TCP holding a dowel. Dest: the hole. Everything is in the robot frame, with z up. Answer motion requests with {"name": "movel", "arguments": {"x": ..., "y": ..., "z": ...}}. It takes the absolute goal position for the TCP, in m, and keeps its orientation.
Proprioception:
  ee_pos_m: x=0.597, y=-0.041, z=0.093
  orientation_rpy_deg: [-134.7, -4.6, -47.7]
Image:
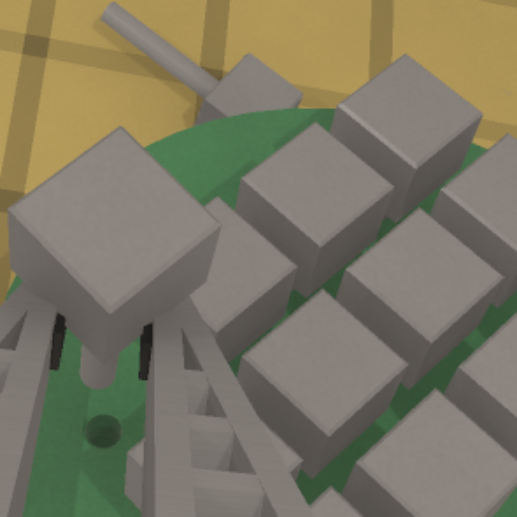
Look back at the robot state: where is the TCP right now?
x=0.597, y=-0.041, z=0.093

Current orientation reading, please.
[-134.7, -4.6, -47.7]

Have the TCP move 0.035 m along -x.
{"name": "movel", "arguments": {"x": 0.562, "y": -0.041, "z": 0.093}}
